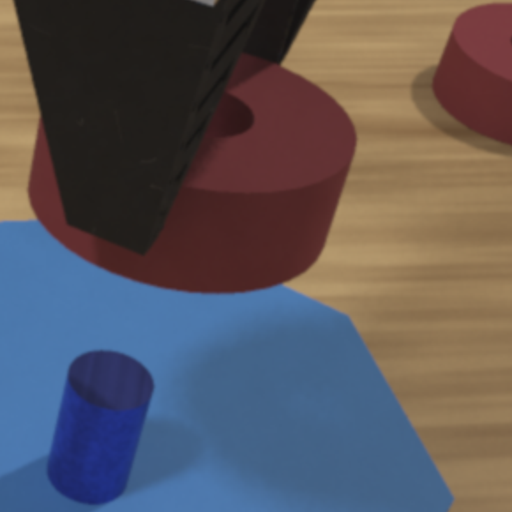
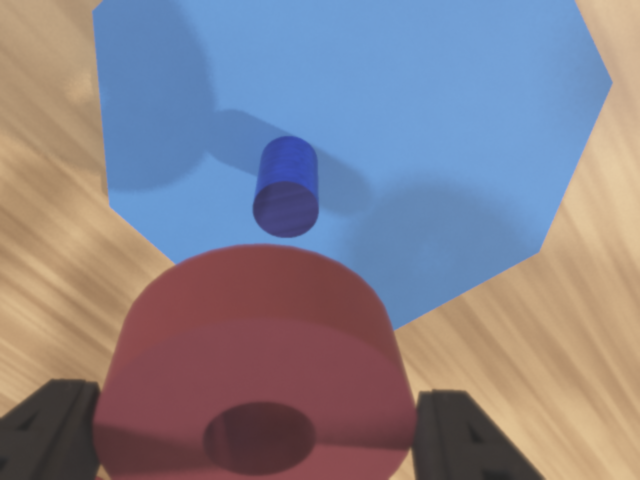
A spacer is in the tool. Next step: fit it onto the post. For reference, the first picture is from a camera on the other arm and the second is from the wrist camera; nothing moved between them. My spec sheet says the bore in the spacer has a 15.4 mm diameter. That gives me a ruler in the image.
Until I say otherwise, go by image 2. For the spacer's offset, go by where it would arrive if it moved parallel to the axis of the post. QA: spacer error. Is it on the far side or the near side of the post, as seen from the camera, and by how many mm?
Far side, 3.8 mm
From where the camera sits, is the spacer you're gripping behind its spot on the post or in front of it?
Behind
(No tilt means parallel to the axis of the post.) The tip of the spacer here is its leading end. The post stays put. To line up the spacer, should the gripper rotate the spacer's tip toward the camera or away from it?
Rotate the tip 2° toward the camera.
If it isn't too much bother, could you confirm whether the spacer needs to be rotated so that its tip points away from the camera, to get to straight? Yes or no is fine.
No
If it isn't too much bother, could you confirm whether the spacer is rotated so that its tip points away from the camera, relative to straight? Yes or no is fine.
Yes
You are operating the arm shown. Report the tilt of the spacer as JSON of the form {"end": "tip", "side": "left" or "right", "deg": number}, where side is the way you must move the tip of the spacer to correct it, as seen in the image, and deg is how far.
{"end": "tip", "side": "right", "deg": 4}
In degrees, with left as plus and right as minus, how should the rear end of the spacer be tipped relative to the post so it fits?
+4°
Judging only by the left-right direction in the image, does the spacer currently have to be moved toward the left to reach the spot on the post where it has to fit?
No
